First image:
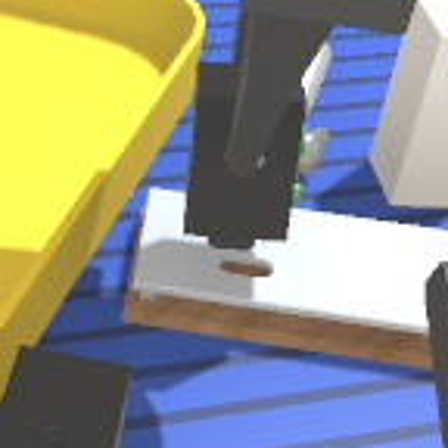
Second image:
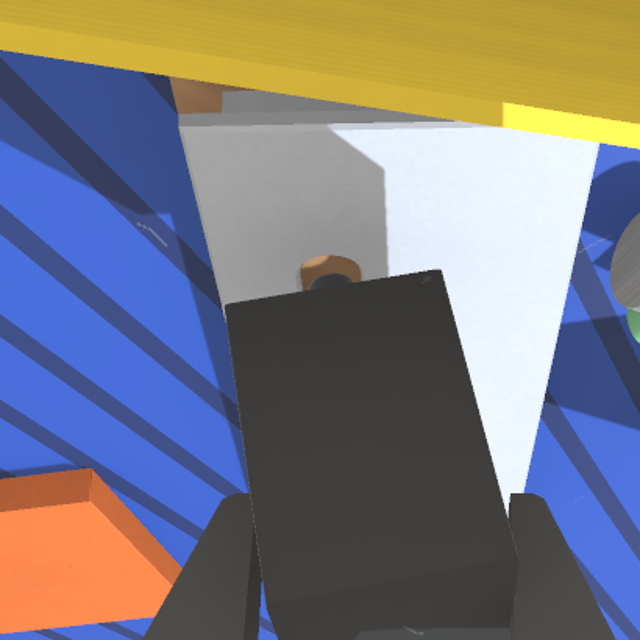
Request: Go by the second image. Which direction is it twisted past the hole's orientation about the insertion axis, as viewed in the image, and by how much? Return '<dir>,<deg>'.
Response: counterclockwise,2

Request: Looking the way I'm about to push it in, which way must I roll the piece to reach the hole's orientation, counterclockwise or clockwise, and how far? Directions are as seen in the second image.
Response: Clockwise, 2°.

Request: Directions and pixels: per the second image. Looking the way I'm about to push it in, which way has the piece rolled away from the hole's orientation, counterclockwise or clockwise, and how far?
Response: Counterclockwise, 2°.

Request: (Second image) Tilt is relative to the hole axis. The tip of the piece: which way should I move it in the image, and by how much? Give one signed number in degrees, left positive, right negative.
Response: -8°

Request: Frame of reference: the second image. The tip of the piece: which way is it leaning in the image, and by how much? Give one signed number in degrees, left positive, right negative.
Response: 8°

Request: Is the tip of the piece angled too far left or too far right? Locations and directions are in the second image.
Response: Too far left

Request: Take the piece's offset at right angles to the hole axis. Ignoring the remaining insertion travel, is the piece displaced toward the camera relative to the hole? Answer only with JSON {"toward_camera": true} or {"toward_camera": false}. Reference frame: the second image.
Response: {"toward_camera": true}

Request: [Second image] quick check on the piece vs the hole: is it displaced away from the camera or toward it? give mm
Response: toward the camera, 4.2 mm

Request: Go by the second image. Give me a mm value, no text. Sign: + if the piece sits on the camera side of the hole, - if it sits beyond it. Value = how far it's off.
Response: 4.2

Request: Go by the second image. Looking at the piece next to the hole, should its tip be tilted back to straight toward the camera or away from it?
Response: Its tip should be tilted back toward the camera.
